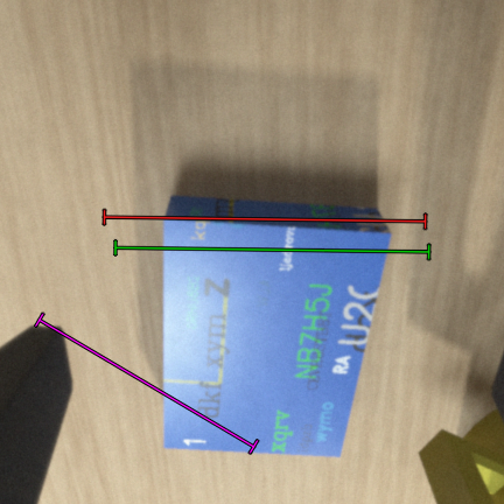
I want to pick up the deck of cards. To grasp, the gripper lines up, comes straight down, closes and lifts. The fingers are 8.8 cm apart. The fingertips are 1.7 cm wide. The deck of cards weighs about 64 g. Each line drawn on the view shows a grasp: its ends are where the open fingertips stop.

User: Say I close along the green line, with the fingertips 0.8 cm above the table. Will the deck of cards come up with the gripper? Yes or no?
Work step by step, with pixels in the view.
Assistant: Open fingertips: (115, 247) and (428, 251)
Way in: clear.
The fingers overlap it by 0.9 cm from their tips.
Width at the pads: 5.9 cm
Once gripped, the pads press on it head-on.
Weight: about 64 g
Center of mass: (262, 337), 3.0 cm horizontally from the middle of where it's gripped
The pads can hold that.
Answer: Yes
